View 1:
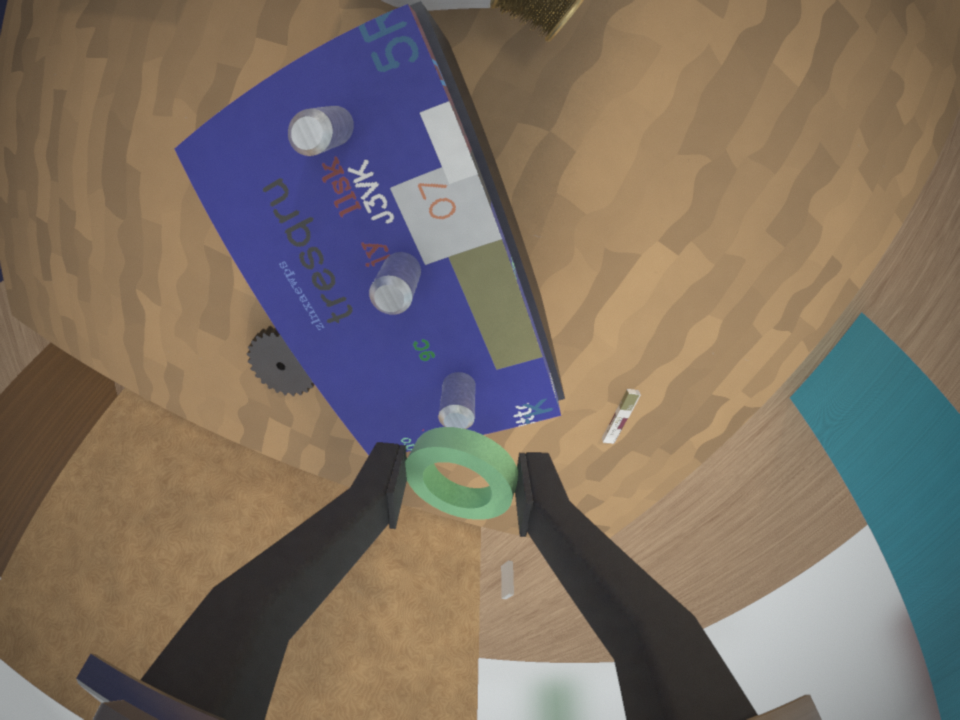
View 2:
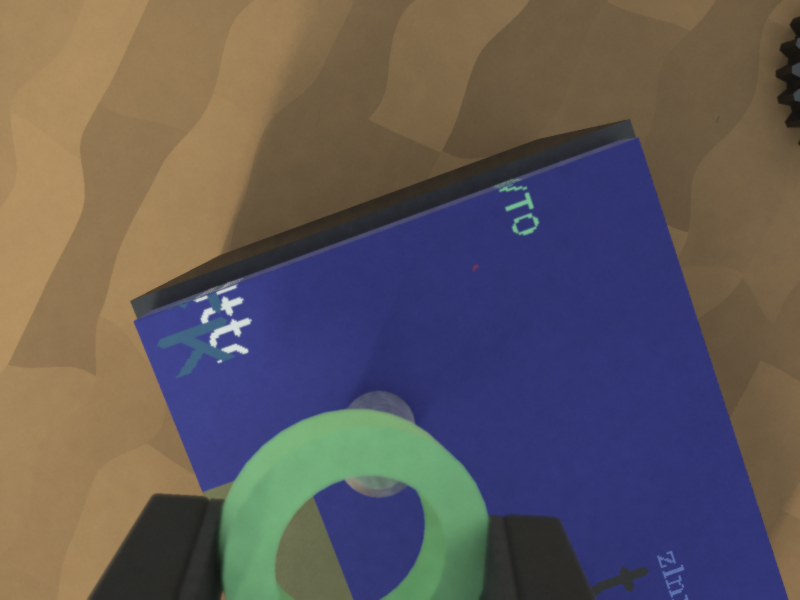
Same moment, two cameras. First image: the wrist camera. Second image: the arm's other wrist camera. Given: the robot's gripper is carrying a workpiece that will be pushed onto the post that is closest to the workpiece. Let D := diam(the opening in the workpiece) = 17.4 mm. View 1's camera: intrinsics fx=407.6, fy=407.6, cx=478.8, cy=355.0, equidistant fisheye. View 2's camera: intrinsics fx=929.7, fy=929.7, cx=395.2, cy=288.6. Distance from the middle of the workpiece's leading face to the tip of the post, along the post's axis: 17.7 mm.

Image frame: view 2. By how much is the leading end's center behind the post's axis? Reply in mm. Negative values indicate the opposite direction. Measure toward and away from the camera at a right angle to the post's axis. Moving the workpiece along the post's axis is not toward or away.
2.3
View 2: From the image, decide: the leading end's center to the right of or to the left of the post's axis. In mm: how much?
Left, 3.3 mm
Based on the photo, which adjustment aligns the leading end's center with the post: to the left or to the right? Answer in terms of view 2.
Right
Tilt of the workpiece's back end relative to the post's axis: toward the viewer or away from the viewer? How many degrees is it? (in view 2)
0°
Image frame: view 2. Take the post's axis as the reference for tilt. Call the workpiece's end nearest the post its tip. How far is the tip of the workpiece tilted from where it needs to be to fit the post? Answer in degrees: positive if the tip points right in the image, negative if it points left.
-15°
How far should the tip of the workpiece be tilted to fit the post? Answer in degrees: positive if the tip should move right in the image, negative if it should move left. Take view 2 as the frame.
+15°
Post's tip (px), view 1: (456, 421)
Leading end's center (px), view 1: (465, 466)
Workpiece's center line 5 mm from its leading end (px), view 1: (459, 481)
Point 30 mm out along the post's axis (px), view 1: (448, 511)
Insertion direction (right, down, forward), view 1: [0.02, -0.59, 0.81]
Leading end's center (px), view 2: (346, 533)
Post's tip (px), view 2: (378, 461)
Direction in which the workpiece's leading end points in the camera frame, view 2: [-0.28, -0.14, 0.95]
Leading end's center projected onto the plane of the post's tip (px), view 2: (351, 479)
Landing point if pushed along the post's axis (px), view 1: (467, 416)
